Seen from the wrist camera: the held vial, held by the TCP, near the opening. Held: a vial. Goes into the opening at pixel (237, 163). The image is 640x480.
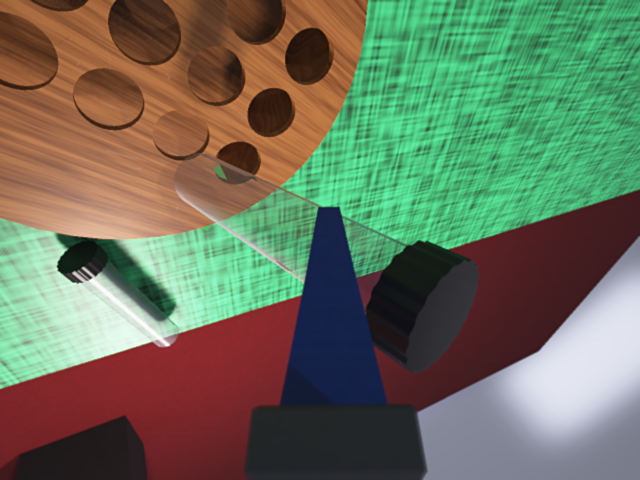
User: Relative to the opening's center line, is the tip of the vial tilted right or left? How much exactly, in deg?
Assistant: Left, 19.3°

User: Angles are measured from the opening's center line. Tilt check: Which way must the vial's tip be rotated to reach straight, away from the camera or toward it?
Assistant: The tip must be rotated 7.6° toward the camera.

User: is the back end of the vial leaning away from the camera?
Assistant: no

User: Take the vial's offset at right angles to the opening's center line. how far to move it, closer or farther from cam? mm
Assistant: farther, 19 mm

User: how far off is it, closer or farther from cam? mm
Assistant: closer, 19 mm

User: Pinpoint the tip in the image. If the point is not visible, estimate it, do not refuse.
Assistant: x=199, y=179

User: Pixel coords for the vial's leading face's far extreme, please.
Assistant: x=210, y=197

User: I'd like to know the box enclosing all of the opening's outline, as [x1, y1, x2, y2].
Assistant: [213, 141, 260, 184]

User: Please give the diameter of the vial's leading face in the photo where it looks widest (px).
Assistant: 47 px

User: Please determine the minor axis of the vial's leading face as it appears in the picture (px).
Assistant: 43 px

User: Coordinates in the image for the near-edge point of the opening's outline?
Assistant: x=228, y=143

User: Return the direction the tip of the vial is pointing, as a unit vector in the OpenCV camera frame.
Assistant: [-0.67, -0.36, 0.65]

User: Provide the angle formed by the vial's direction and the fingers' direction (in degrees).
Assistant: 44.4°

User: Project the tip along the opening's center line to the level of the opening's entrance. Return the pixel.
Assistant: x=188, y=152
